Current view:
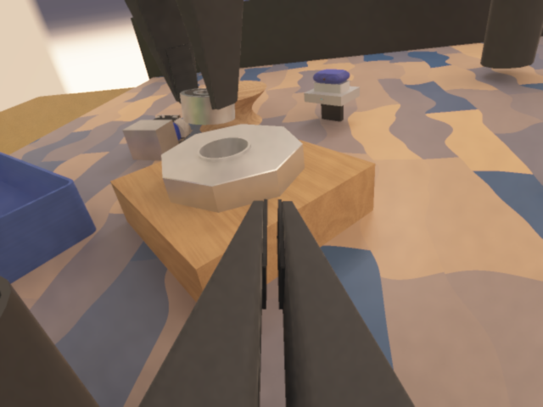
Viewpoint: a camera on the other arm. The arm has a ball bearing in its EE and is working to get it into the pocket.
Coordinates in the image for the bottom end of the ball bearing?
(209, 118)
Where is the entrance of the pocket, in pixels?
(223, 147)
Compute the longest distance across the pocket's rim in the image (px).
50 px
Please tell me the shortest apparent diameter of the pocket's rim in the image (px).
18 px
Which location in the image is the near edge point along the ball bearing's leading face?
(210, 124)
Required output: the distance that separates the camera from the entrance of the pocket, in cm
23.4 cm
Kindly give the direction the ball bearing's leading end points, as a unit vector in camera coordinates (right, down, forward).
[0.00, 0.89, 0.45]
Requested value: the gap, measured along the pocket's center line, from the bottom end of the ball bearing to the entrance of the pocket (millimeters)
22 mm
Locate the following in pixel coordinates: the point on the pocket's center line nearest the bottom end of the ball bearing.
(217, 115)
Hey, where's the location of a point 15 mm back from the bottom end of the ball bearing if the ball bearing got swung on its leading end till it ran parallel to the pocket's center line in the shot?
(204, 94)
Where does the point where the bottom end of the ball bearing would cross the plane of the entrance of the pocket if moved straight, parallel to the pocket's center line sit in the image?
(216, 150)
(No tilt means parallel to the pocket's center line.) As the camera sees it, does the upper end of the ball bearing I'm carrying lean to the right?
Yes
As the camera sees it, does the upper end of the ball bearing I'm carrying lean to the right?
Yes
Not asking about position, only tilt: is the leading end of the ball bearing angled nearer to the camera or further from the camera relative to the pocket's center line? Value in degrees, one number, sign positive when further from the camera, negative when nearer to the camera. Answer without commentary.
-3
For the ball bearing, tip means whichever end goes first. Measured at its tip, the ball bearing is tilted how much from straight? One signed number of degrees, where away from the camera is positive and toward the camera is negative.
-3°
